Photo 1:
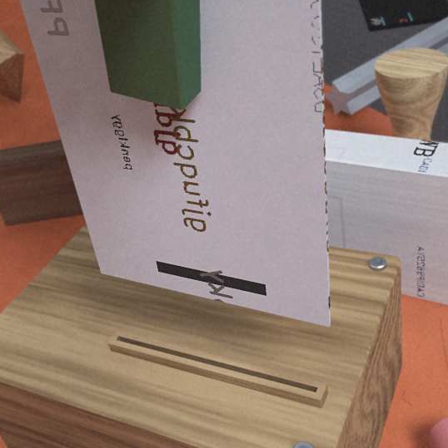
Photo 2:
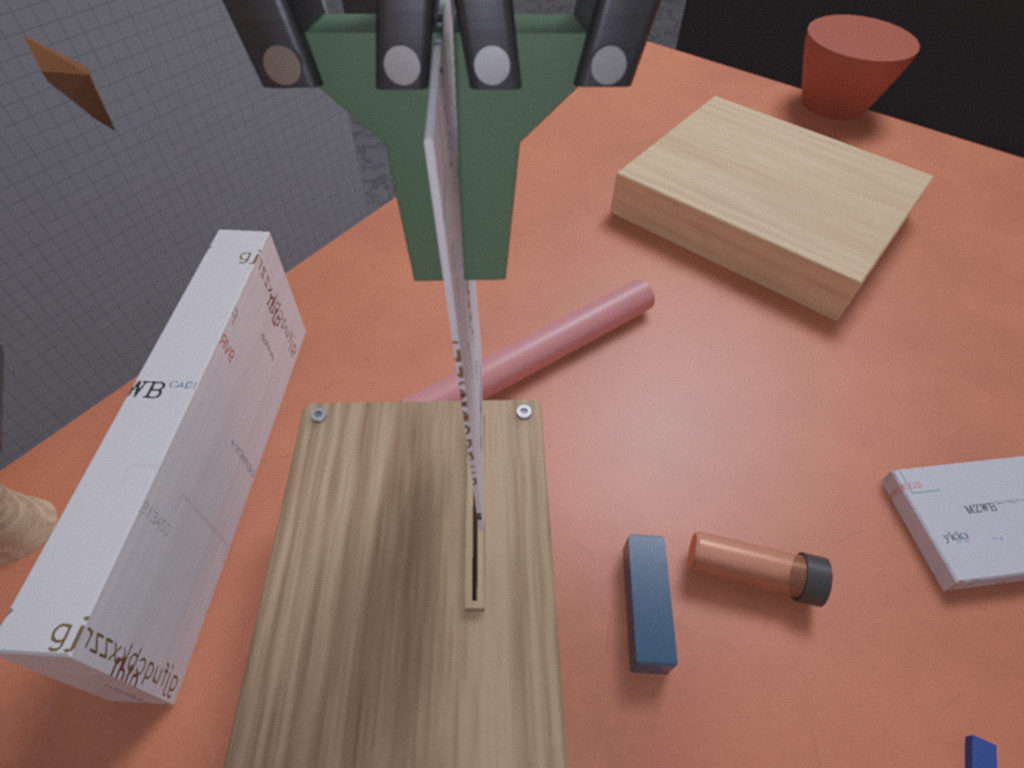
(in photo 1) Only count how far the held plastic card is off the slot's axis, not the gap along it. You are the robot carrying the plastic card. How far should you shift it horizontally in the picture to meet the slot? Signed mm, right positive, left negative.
-3.4 mm

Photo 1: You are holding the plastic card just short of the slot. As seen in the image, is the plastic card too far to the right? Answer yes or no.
Yes

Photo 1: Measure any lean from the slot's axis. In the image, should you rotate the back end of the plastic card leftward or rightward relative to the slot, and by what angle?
Leftward, 3°

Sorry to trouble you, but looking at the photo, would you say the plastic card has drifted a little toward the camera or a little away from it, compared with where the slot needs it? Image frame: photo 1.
toward

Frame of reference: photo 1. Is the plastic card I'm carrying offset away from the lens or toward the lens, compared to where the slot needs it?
It's offset toward the lens.
